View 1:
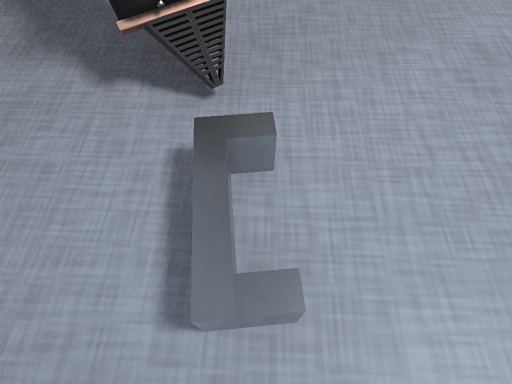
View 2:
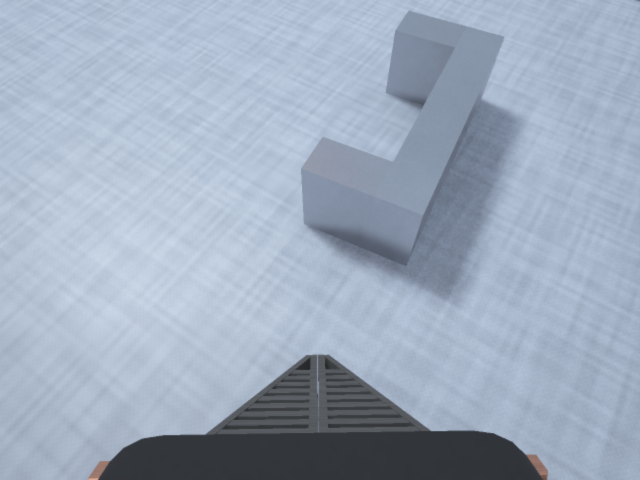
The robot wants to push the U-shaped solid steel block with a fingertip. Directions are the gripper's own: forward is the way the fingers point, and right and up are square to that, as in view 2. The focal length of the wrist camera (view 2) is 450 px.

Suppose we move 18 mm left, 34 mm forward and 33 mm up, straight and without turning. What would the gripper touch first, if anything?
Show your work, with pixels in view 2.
Path of the gripper's tip: (317, 365) to (269, 245)
Height above the table: 10 mm to 8 mm
Nothing is in the way.
Answer: Nothing
